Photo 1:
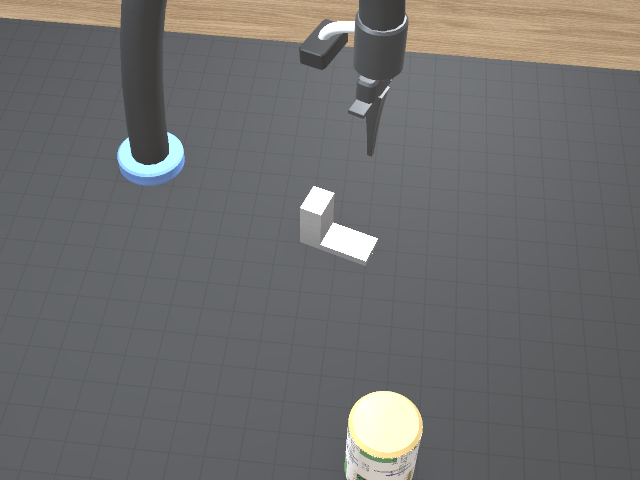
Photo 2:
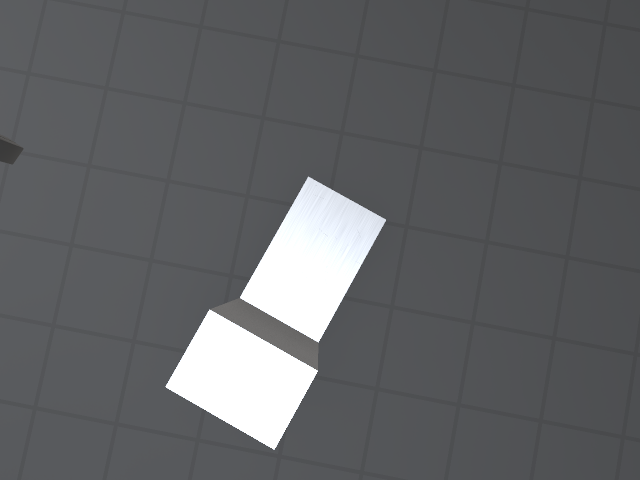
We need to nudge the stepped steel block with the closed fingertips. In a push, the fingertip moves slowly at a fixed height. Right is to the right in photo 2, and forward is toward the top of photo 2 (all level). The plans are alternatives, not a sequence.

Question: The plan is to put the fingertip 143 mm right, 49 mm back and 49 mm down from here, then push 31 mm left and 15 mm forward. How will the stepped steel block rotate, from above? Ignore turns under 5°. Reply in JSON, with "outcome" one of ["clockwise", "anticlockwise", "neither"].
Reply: {"outcome": "anticlockwise"}

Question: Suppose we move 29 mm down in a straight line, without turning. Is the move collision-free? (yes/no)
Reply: yes

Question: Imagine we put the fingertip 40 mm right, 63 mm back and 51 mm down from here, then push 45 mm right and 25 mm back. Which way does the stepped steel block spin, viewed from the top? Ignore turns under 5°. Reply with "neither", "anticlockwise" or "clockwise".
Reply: anticlockwise

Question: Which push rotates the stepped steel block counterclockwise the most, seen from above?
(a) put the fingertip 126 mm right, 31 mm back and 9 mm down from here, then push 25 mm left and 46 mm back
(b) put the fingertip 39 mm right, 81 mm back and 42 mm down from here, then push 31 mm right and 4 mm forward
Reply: (b)

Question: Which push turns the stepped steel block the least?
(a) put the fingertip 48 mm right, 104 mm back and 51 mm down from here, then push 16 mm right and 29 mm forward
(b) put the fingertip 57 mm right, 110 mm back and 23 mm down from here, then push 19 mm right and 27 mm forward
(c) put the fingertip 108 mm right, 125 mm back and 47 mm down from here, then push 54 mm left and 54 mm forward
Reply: (b)

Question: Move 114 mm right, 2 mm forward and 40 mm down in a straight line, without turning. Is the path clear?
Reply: Yes
